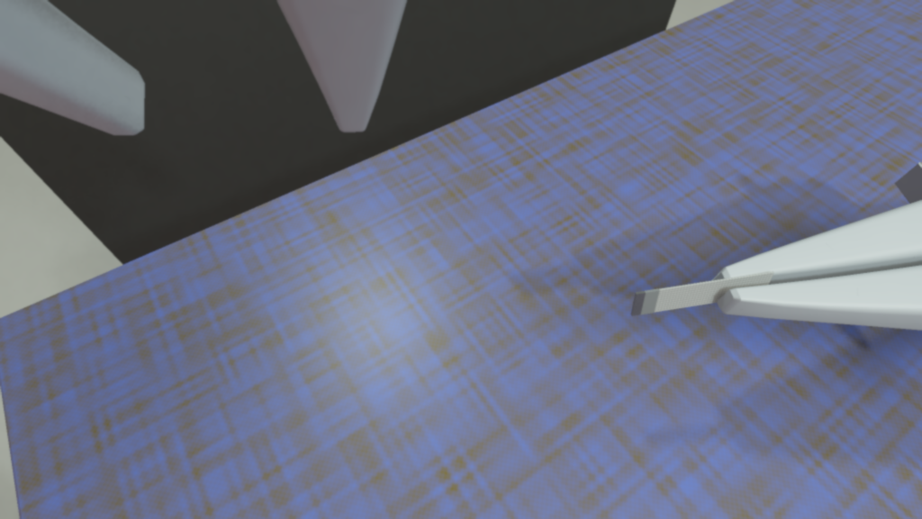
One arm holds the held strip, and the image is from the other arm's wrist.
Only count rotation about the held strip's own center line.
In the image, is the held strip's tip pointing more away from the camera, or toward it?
toward
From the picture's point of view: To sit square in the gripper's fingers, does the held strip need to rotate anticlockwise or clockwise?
clockwise
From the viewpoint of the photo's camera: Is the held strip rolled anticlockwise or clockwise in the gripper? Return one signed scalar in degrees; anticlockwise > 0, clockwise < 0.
+18
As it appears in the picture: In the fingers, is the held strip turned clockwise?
no
